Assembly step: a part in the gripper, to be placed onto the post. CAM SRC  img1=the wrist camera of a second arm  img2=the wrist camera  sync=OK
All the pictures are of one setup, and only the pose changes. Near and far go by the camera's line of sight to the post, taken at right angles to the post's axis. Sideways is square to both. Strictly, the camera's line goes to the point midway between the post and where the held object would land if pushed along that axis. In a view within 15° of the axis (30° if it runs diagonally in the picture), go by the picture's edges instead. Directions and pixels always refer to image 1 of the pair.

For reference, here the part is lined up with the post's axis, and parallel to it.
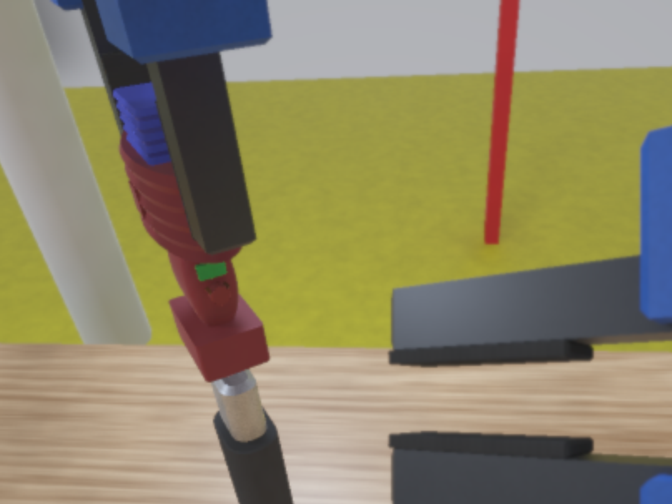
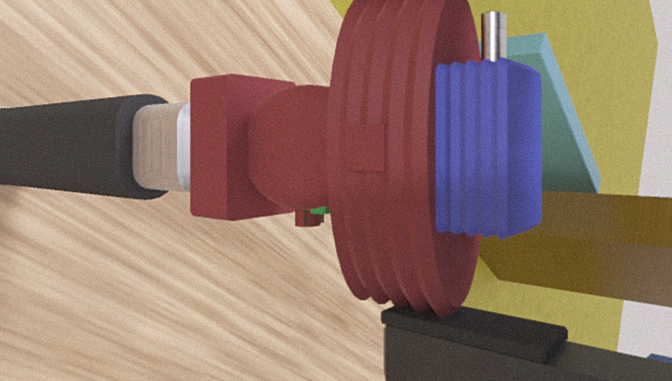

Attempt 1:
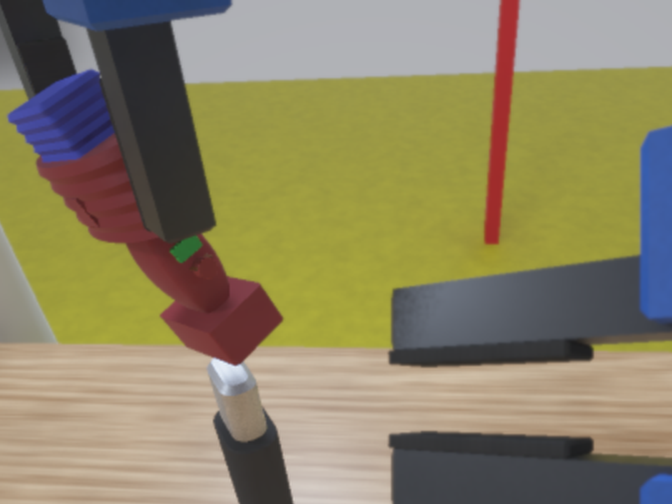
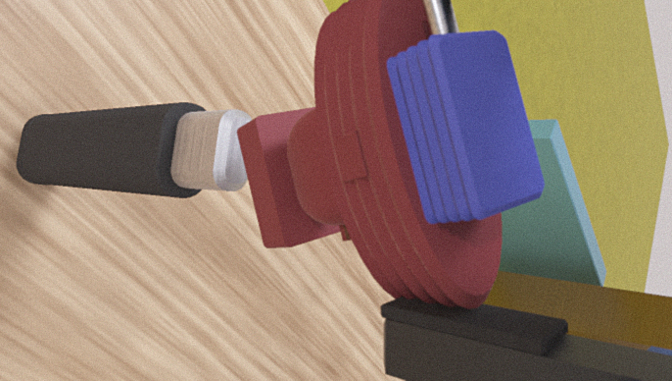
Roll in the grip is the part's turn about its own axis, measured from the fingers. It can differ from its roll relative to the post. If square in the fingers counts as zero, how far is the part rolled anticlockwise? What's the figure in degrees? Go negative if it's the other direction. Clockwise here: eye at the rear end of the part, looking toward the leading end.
10
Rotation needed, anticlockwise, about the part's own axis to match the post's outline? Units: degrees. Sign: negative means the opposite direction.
-18
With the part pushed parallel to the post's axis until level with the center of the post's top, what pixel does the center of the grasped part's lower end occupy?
(244, 377)

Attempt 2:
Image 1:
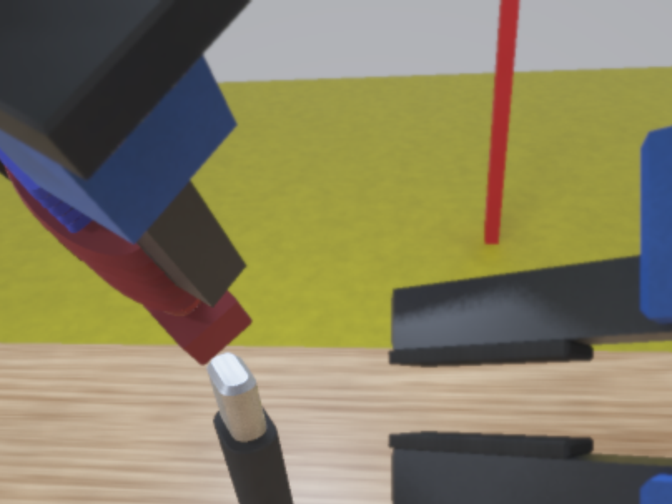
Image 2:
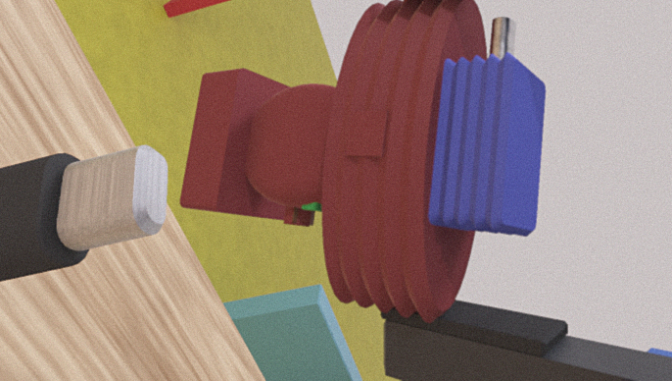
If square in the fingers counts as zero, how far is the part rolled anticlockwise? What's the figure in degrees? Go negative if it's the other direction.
-12
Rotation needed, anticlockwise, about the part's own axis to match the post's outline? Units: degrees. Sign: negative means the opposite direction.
-10
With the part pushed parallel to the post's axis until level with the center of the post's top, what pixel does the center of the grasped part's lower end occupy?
(214, 366)

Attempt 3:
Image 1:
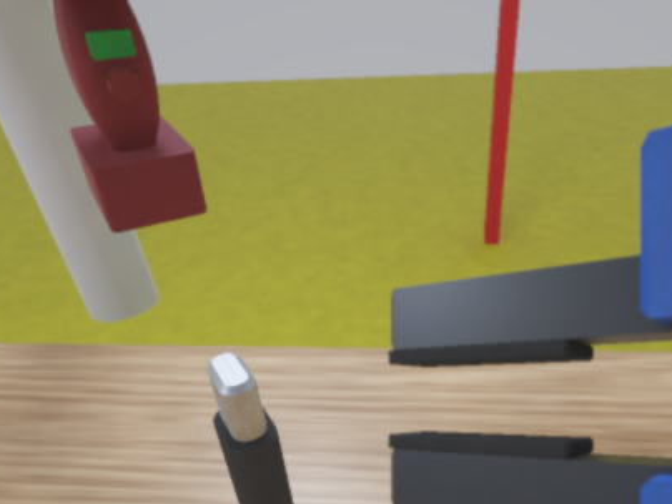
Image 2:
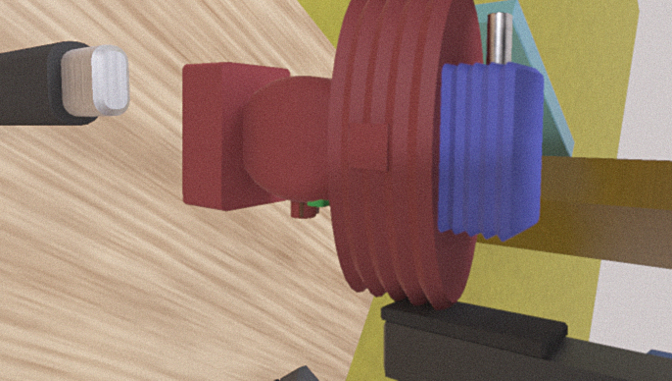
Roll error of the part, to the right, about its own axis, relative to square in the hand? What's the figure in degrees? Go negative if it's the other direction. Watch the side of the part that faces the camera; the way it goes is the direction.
2
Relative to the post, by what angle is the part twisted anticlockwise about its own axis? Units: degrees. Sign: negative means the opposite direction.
-1
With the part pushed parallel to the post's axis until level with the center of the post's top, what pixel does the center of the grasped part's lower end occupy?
(211, 408)

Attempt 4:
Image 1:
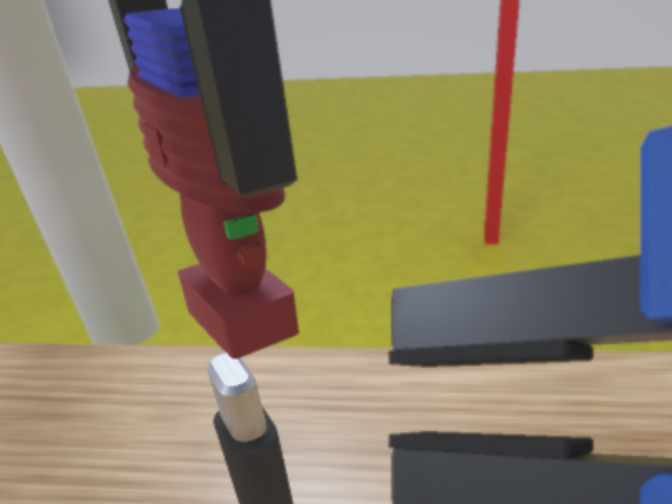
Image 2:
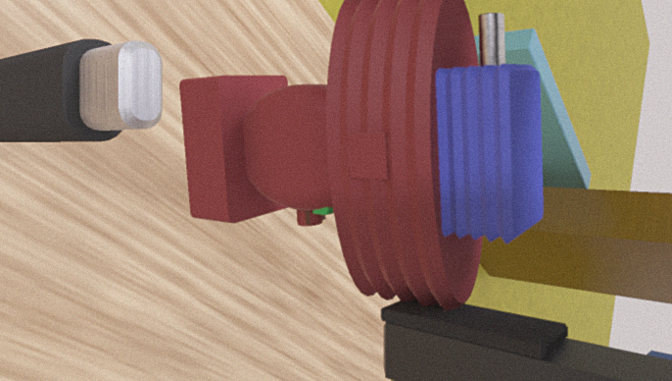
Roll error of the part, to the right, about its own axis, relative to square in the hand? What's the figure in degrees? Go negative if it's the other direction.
6
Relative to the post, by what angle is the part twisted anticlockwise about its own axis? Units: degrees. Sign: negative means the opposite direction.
6
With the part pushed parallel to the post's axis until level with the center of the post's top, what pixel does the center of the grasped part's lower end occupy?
(258, 390)

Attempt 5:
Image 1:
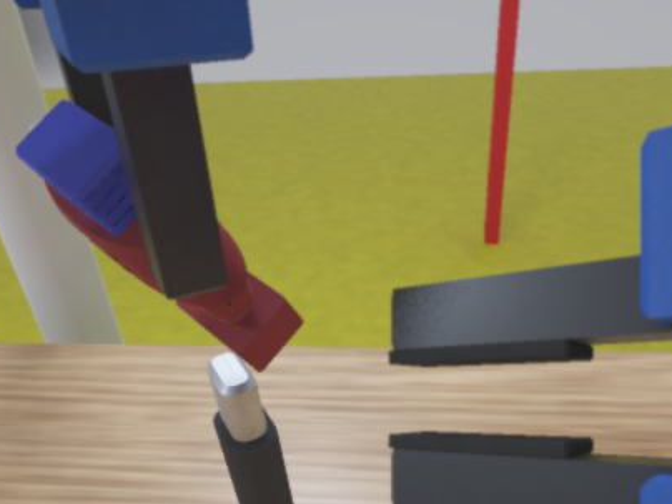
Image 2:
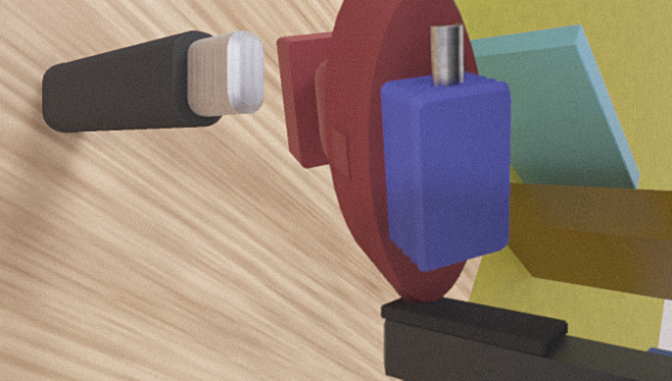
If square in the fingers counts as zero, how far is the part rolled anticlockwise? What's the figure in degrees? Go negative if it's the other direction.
10
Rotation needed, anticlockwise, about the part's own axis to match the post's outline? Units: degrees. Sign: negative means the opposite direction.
-14
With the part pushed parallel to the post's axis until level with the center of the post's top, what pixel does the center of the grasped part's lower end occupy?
(261, 369)
